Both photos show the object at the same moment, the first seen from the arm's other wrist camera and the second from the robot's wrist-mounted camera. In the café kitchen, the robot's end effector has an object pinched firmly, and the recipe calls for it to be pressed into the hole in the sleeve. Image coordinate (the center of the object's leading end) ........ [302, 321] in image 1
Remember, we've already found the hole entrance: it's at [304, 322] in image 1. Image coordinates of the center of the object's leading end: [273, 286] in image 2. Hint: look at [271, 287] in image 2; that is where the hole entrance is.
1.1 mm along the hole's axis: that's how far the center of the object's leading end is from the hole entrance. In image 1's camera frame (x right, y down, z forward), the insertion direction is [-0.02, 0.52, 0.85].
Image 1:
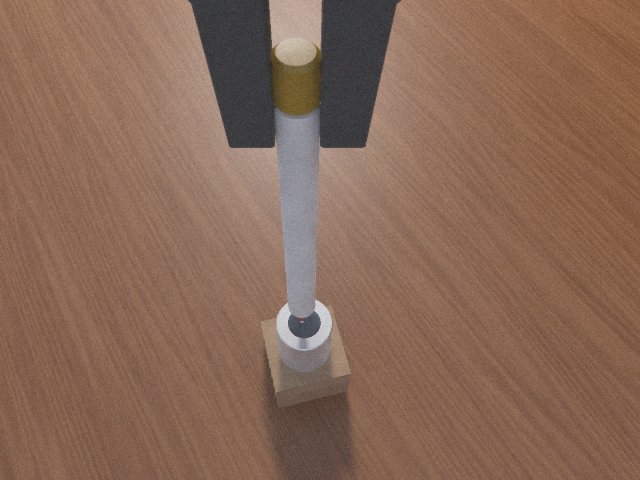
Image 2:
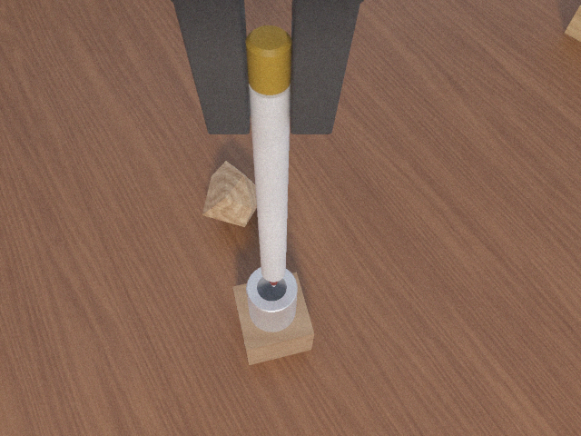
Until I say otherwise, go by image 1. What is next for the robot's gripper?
It's lined up and straight, so slide it straight in.
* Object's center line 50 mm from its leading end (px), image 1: [300, 256]
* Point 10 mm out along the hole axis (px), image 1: [304, 312]
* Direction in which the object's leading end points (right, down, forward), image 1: [-0.02, 0.52, 0.85]
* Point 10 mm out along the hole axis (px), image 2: [271, 277]
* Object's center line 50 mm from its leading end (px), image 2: [272, 225]
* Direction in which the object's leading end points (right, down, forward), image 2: [-0.02, 0.52, 0.85]
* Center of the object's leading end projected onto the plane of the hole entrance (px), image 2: [273, 287]
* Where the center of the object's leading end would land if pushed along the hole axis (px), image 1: [302, 323]

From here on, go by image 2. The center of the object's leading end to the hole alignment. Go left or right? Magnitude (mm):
Left, 0.8 mm

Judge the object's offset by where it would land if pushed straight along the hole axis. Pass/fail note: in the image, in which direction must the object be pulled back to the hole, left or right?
Left
